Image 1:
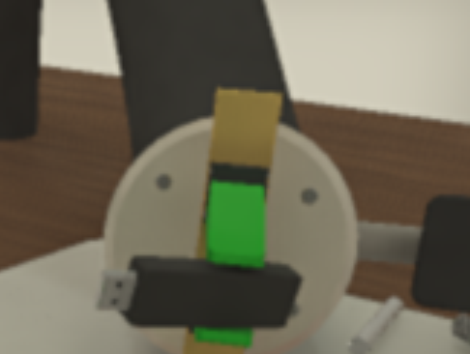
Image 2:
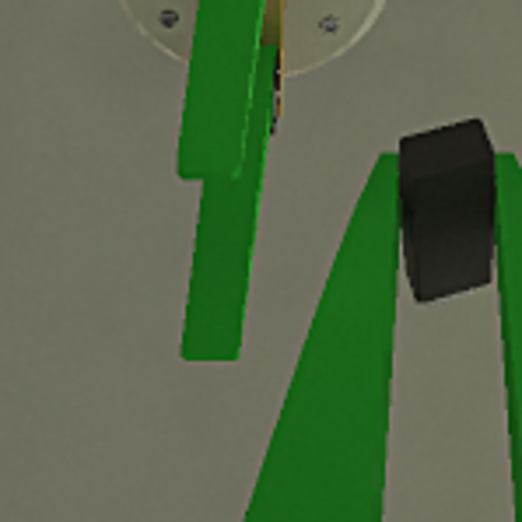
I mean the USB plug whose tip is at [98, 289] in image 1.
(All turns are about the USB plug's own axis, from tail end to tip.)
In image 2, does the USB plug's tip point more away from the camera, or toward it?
away
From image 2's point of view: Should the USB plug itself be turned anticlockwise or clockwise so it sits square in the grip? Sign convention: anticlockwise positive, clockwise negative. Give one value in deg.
-17
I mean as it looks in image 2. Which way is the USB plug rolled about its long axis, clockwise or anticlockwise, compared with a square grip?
anticlockwise
